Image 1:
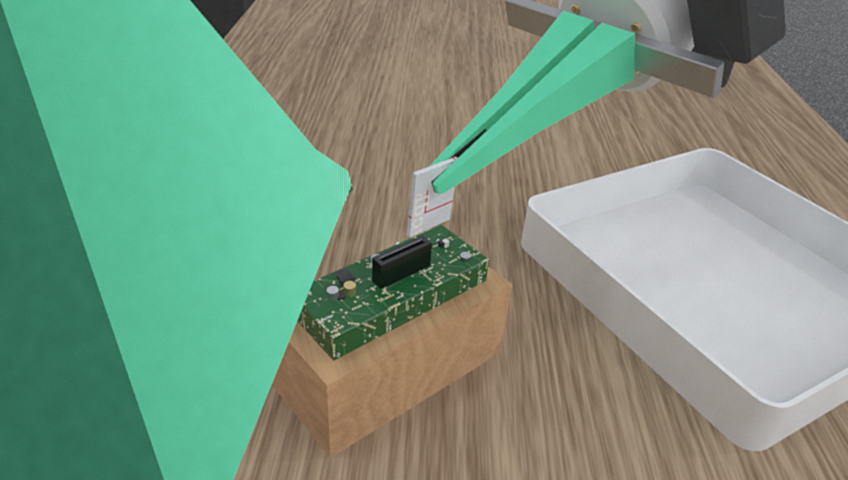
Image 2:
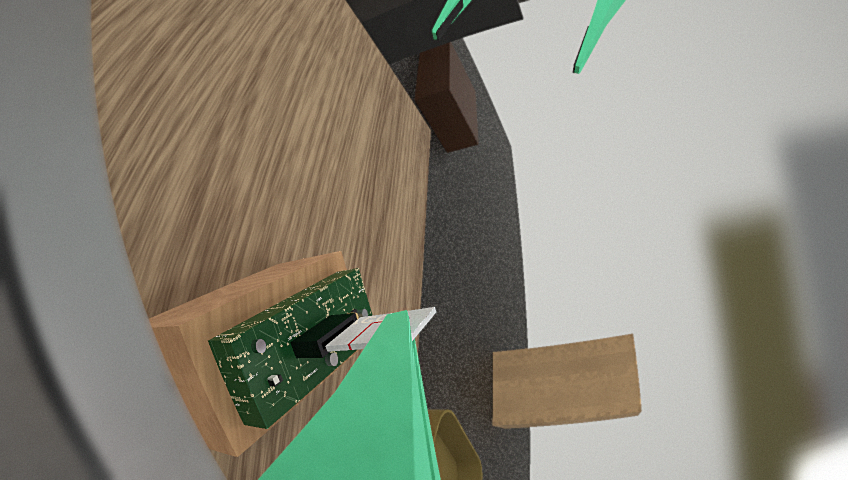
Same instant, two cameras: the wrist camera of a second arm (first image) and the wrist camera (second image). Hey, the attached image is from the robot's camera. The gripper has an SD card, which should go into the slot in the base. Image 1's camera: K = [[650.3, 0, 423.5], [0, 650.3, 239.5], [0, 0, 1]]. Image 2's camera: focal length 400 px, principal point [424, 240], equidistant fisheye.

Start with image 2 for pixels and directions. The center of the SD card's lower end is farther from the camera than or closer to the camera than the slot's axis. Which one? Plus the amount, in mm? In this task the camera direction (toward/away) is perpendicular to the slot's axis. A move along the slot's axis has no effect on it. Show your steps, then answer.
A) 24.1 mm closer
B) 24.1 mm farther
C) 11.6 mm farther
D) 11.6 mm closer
Image 2: leading end at [344, 333], slot at [340, 333]
Image 1: leading end at [428, 227], slot at [402, 249]
Let g be the gap along the axis, d the offset away from image 2's camera, and s the offset downward in image 2
s ≈ 0.0 mm
In image 2 it looks 1.6 mm out along the axis: 0.8 g + 0.6 d = 1.6
In image 1 it looks 11.0 mm across the axis (right is positive): -0.95 d - 0.31 s = 11.0
Solving: g = 10.7 mm, d = -11.6 mm
Answer: D
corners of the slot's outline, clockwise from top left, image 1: [379, 258], [421, 239], [425, 241], [382, 261]
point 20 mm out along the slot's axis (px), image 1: [404, 213]
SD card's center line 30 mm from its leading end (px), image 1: [435, 169]
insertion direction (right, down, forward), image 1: [-0.06, 0.80, 0.60]
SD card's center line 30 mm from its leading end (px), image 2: [417, 325]
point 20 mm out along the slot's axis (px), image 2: [382, 330]
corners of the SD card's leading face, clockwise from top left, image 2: [324, 346], [359, 317], [361, 322], [327, 351]
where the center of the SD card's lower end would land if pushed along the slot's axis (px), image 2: [321, 335]
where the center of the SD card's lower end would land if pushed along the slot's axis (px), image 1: [427, 246]
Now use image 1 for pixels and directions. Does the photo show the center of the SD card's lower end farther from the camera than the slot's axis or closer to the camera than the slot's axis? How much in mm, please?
farther, 3.8 mm
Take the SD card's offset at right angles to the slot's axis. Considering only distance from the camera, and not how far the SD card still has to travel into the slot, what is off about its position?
It is too far from the camera
